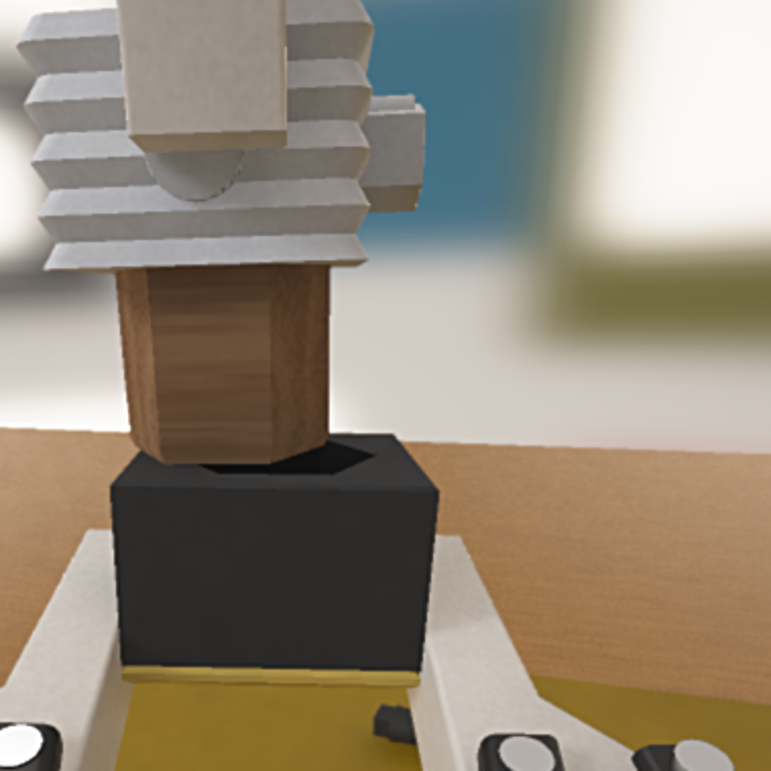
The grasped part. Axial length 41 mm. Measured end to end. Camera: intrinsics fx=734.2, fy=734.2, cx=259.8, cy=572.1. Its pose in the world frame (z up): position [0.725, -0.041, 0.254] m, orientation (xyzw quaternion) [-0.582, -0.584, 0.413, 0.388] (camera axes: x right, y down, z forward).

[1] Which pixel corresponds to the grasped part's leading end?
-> [228, 445]

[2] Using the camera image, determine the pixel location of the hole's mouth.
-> [274, 453]

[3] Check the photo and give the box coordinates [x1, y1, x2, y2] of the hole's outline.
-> [177, 436, 372, 475]

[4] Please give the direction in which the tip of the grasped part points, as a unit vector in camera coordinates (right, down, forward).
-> [0.03, 0.93, 0.36]

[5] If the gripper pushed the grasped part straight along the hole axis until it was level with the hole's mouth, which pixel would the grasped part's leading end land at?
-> [228, 450]

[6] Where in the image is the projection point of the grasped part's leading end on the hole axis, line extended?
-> [274, 448]

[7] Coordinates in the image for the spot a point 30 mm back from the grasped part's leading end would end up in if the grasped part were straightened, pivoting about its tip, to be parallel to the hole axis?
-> [227, 173]

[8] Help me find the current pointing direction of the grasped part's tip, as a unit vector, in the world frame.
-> [0.00, 0.00, -1.00]

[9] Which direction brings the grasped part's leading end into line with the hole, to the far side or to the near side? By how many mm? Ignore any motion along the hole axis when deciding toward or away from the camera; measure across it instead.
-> Near side, 1.8 mm

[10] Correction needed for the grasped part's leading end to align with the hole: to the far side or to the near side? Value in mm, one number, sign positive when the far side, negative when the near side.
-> -1.8

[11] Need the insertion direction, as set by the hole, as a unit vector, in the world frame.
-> [0.00, -0.04, -1.00]

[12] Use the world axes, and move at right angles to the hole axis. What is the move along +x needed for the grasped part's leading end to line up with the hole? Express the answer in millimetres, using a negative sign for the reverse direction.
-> +1.6
